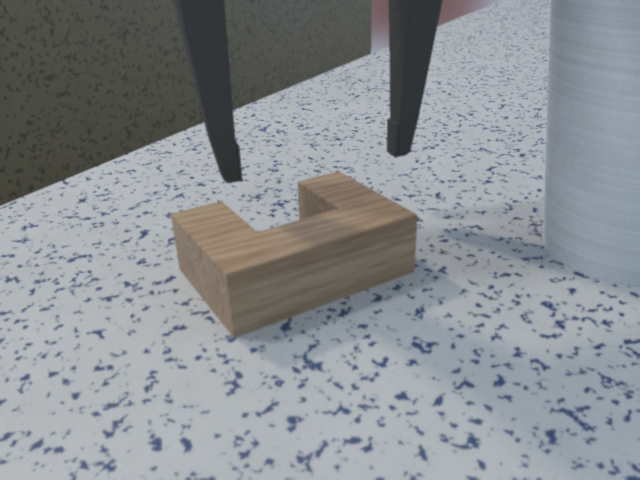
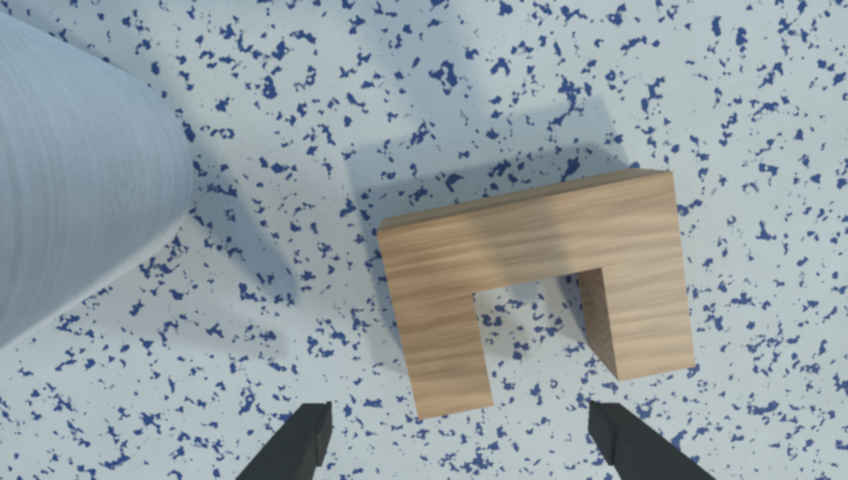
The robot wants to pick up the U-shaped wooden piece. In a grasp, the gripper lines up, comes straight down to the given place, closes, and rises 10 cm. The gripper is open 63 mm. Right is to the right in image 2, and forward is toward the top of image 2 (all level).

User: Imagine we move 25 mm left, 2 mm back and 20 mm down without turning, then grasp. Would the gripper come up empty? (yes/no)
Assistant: yes
